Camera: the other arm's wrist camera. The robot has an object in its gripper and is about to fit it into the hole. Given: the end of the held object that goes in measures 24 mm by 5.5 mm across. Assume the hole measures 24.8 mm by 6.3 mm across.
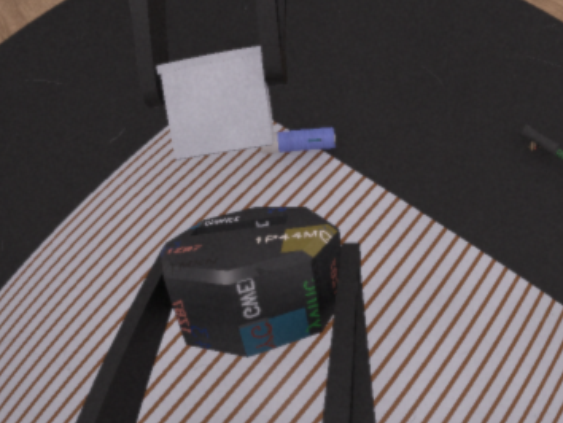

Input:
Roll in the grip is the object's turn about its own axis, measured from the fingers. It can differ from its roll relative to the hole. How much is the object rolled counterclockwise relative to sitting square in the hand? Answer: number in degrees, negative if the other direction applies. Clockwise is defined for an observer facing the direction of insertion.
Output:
3
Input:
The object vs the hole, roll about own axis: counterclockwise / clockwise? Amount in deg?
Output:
0°
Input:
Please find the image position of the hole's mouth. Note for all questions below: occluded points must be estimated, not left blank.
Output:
(238, 225)
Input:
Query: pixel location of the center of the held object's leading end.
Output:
(225, 150)
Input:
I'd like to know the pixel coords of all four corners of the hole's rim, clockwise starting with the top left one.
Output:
(196, 227), (288, 215), (286, 223), (189, 235)
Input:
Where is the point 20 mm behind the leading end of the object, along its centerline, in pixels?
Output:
(212, 67)
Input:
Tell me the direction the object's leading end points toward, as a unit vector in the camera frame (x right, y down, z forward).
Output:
[0.09, 0.93, 0.37]
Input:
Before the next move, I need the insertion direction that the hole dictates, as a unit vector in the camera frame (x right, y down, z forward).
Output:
[0.09, 0.93, 0.37]
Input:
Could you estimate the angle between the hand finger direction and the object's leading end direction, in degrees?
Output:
5°
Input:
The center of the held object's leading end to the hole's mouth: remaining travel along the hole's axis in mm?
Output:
19.2 mm
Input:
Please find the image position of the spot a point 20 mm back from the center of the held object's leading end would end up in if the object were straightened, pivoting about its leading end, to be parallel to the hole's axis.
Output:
(213, 67)
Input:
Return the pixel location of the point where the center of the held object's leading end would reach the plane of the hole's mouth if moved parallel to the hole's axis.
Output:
(239, 225)
